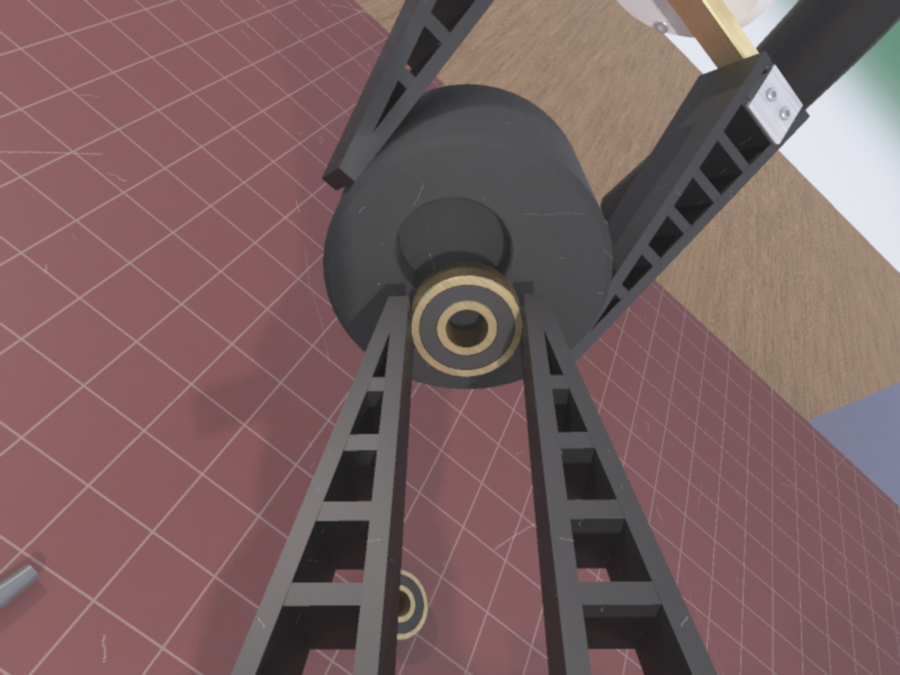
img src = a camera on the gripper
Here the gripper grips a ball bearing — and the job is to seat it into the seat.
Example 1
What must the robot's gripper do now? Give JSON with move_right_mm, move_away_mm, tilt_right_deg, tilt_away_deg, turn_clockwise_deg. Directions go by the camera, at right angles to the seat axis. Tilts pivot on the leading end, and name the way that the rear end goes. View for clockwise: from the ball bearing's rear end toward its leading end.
{"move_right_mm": -3.0, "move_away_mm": -14.5, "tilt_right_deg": -2, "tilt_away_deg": 7, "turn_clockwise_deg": 0}
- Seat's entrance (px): (453, 253)
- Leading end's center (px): (465, 312)
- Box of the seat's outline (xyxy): [396, 199, 510, 302]
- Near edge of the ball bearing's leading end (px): (465, 261)
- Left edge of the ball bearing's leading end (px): (411, 313)
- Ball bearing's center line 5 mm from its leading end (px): (466, 321)
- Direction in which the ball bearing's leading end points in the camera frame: [-0.02, -0.47, 0.88]
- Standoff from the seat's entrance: 4 mm
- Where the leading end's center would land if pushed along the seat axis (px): (465, 304)
